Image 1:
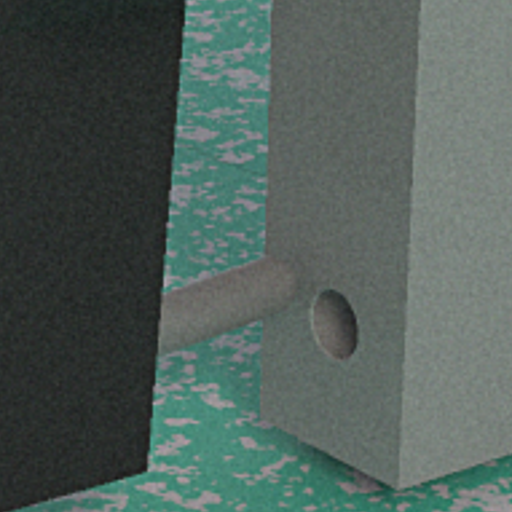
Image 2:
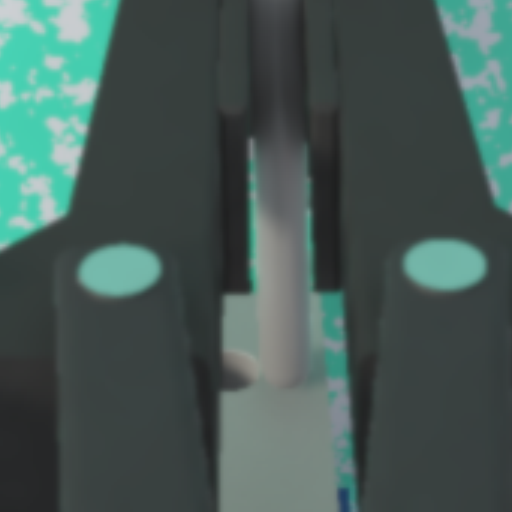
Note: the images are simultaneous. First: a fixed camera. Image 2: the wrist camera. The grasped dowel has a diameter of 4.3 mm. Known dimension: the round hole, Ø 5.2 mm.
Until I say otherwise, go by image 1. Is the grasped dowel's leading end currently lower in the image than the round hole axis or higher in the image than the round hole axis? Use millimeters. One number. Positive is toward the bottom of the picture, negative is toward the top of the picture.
-4.2
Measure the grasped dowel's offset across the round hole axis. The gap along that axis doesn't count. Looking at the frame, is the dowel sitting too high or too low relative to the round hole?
Too high
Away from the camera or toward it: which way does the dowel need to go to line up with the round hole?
toward
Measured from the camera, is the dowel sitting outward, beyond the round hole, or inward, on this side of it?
Outward
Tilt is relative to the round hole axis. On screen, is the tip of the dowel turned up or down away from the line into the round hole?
up
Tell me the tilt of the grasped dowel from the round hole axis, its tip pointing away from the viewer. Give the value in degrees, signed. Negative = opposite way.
-2
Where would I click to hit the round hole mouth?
[333, 324]
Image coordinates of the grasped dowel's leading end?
[291, 277]
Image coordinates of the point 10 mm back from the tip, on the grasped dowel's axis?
[184, 316]
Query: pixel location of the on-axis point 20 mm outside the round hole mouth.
[115, 388]
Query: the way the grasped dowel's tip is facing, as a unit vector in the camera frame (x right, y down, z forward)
[0.80, -0.31, 0.52]
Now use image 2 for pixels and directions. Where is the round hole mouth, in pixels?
[227, 370]
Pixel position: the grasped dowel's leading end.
[286, 383]
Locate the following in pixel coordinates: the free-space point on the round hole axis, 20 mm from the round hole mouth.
[220, 163]
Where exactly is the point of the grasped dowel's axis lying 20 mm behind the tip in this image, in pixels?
[280, 164]
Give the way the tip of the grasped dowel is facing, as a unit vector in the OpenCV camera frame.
[0.03, 0.96, 0.29]
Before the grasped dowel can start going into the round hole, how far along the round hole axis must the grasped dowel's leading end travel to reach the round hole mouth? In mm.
0.2 mm
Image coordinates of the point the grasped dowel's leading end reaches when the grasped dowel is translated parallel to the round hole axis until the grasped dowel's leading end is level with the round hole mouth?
[286, 385]
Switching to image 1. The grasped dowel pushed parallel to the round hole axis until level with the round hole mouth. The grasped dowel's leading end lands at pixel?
[293, 277]
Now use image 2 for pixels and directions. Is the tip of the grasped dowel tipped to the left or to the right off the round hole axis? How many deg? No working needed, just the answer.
0°
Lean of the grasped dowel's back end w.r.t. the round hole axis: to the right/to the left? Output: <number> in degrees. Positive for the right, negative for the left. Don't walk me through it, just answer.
0
